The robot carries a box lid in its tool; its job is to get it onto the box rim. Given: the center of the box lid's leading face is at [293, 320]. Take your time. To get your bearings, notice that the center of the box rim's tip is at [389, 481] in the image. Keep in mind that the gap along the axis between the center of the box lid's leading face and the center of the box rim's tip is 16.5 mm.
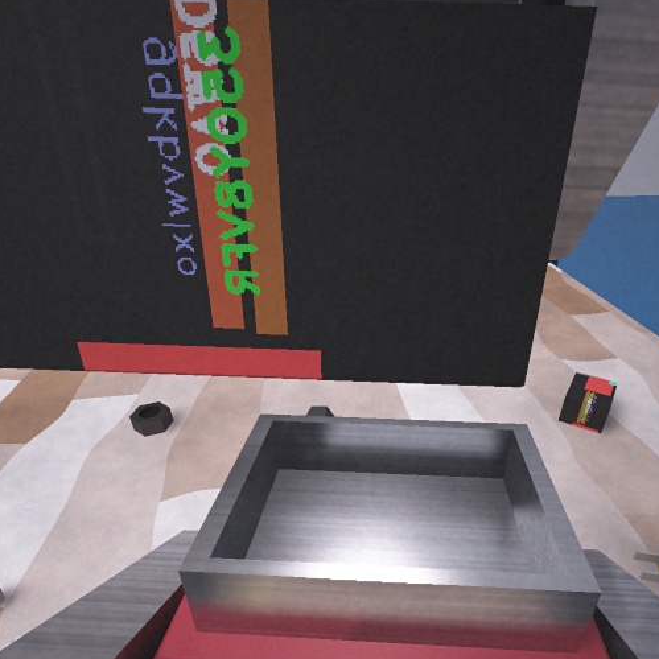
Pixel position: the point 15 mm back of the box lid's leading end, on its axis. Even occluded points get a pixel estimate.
[285, 178]
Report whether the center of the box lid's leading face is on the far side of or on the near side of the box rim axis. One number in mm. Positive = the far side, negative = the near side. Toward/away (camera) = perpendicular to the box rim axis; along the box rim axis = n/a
9.7
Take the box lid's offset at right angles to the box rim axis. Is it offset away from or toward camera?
Away
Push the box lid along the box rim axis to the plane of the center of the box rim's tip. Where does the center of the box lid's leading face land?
[302, 437]
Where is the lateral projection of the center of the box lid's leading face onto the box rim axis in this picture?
[394, 353]
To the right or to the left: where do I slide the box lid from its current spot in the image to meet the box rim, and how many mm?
To the right, 10.7 mm
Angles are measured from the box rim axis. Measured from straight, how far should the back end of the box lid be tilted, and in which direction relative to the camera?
3°, toward the camera
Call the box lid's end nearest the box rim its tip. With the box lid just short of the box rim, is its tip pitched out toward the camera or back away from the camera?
Out toward the camera
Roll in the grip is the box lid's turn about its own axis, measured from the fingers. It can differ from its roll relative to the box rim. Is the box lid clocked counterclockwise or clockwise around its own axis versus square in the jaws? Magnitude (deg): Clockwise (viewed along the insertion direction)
7° clockwise
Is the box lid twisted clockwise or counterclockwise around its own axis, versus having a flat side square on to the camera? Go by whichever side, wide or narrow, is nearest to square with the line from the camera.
clockwise
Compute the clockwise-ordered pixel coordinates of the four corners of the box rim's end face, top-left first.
[260, 413], [526, 424], [601, 592], [178, 570]
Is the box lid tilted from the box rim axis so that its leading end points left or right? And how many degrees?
1° left
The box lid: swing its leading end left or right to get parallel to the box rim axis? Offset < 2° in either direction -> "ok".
ok
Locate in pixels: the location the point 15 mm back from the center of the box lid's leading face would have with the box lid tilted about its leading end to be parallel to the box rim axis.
[281, 178]
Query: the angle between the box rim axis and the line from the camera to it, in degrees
49
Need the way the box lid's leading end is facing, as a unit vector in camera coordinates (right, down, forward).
[-0.03, 0.90, 0.43]
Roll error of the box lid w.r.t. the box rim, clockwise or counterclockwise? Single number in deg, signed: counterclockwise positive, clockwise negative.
1
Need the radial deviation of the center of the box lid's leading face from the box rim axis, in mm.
14.4
